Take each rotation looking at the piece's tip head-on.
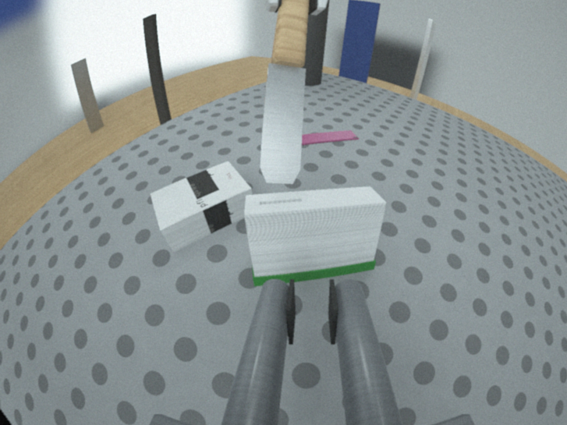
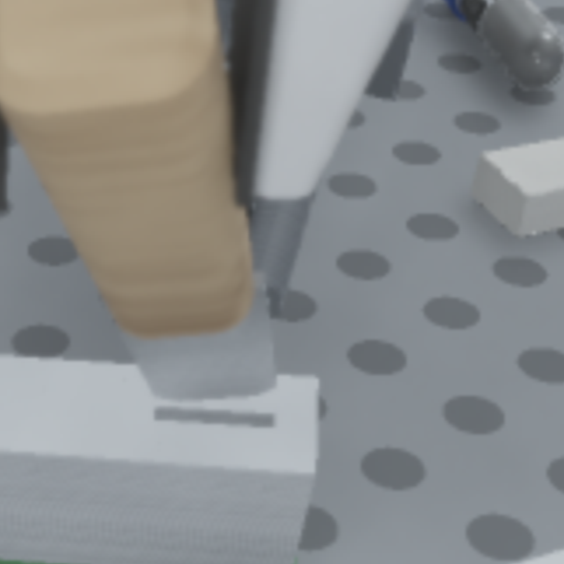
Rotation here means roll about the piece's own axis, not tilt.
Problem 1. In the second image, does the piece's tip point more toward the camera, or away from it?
away
